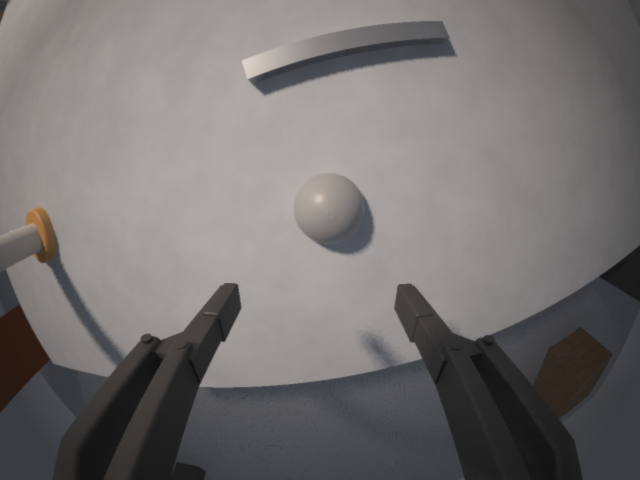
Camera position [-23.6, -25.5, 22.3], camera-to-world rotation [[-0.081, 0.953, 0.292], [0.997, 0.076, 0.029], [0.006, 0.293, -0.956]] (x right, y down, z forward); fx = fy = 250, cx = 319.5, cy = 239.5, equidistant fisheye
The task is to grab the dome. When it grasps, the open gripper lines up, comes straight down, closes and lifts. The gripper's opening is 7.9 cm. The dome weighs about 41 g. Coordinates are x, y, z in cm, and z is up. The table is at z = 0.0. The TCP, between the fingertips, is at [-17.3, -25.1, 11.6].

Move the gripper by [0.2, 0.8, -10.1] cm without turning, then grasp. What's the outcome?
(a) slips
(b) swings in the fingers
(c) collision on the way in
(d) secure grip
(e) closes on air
a

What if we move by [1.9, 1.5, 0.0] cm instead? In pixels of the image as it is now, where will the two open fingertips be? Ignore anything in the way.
[269, 329] and [413, 326]

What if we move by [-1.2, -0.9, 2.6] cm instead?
[201, 298] and [398, 301]
